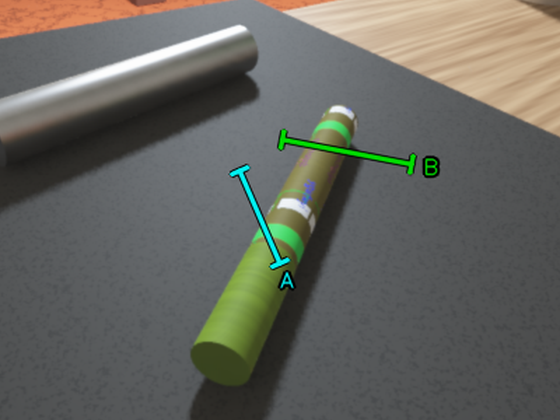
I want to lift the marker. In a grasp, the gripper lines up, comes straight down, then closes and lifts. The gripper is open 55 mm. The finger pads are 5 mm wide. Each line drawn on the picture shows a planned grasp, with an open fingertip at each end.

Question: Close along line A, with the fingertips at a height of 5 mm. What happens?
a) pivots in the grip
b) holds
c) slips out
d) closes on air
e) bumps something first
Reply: e
